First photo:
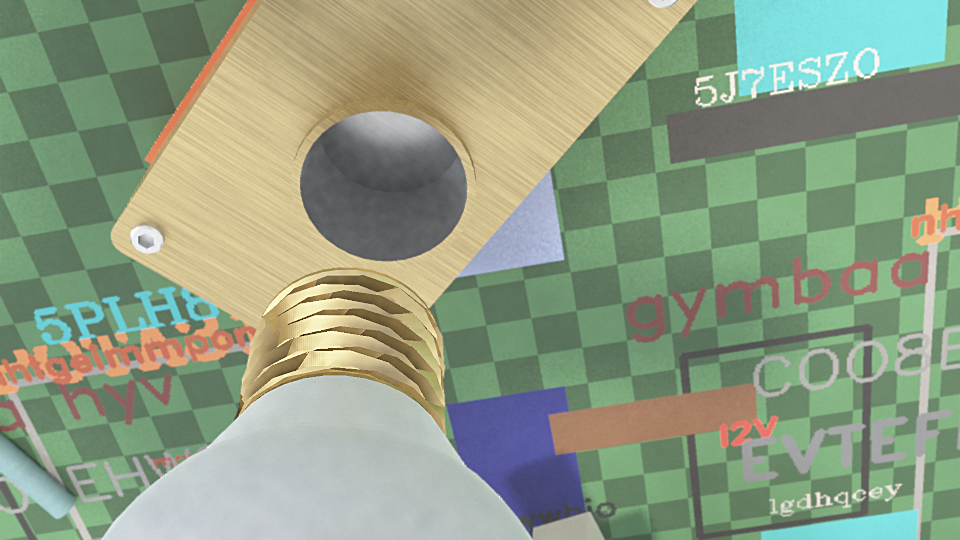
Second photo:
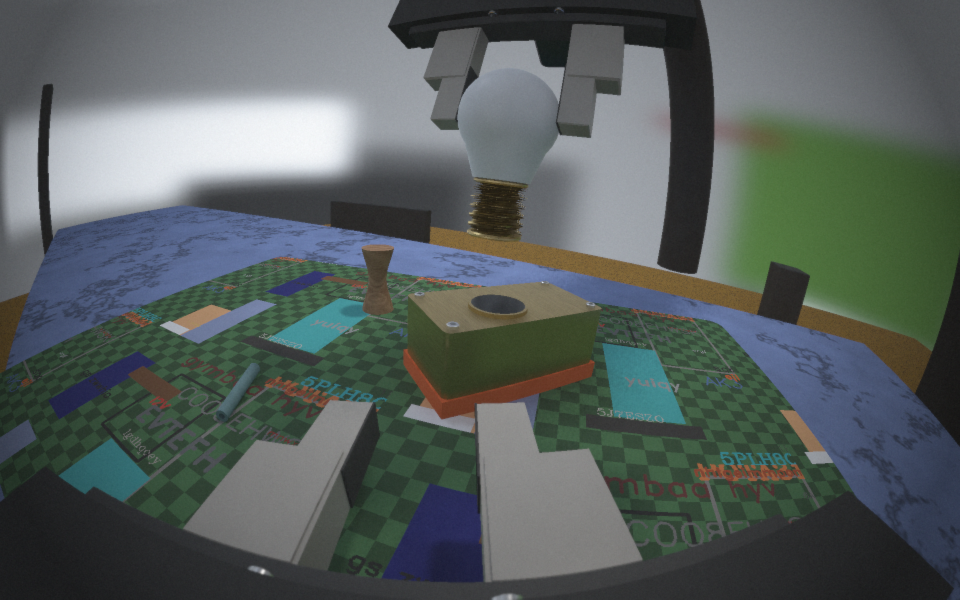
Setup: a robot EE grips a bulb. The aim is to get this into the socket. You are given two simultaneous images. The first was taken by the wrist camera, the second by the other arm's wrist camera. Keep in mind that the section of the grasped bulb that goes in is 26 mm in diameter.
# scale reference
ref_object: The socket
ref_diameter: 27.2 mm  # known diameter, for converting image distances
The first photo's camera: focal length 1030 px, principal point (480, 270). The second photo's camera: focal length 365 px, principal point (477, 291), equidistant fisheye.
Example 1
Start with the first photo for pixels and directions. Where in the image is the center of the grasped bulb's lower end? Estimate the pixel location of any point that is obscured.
(349, 344)
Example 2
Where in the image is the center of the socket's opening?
(383, 189)
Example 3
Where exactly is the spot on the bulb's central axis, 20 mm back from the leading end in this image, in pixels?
(340, 435)
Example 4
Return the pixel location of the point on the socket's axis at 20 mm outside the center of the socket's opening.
(376, 250)
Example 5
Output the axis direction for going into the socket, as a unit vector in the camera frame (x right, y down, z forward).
[-0.03, -0.51, 0.86]
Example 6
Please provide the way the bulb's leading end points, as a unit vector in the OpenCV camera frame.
[-0.06, -0.49, 0.87]
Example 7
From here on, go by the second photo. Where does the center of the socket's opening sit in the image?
(498, 303)
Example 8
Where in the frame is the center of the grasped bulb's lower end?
(493, 236)
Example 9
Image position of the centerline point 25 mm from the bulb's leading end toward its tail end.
(500, 182)
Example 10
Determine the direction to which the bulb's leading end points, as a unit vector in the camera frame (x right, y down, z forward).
[-0.12, 0.95, 0.30]
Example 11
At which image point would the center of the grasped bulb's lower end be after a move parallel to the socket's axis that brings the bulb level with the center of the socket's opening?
(487, 306)
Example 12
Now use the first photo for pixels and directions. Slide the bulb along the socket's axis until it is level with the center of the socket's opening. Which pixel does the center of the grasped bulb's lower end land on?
(366, 225)
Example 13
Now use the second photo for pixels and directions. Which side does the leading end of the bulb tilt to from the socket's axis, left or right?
Left
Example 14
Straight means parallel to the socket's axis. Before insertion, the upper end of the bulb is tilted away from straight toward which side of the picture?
Right
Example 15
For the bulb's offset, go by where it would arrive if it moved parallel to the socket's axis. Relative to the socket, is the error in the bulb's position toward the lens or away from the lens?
Toward the lens
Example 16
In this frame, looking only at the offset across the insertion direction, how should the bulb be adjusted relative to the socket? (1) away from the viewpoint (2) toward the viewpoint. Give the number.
1
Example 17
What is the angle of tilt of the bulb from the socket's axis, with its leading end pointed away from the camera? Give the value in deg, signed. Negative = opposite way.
-1
